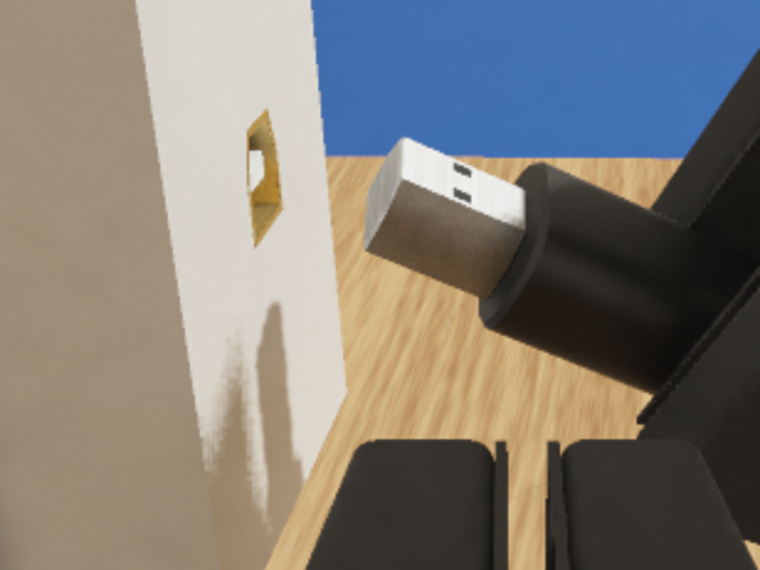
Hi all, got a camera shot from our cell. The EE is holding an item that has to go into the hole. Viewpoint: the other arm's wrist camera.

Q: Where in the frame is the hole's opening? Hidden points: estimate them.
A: (263, 174)

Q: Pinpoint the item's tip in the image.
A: (382, 188)

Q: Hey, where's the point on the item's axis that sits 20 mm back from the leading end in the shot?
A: (587, 276)

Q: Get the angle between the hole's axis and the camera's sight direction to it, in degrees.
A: 74.9°

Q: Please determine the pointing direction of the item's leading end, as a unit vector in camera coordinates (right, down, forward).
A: [-0.88, -0.29, -0.37]

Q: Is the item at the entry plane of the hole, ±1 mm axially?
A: no

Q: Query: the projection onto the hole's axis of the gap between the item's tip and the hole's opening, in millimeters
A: 10 mm

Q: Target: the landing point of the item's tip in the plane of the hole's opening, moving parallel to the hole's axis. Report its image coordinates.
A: (264, 187)

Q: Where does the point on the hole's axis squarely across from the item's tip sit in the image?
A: (381, 175)

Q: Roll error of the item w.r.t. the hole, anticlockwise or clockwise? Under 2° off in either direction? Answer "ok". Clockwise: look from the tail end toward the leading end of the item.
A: anticlockwise

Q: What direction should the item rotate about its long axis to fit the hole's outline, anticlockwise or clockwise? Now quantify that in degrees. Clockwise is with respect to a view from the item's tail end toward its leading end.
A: clockwise, 16.3°

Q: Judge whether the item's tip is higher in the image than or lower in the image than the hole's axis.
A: lower

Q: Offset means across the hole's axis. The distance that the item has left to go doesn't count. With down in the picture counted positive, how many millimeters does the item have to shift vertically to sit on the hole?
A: -1 mm

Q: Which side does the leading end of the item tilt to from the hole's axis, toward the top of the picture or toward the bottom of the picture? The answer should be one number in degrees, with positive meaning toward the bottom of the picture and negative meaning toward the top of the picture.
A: -21.6

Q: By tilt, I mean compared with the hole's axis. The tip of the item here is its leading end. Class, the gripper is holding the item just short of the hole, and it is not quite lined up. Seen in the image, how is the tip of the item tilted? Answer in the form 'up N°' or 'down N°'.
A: up 21.6°

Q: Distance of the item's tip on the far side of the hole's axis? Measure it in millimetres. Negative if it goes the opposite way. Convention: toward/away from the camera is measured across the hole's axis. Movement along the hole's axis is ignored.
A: 0

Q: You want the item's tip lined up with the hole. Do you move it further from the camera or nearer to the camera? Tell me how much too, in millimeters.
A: 0 mm

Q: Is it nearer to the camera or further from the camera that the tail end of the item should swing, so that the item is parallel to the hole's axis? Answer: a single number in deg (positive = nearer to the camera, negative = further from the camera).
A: 24.6
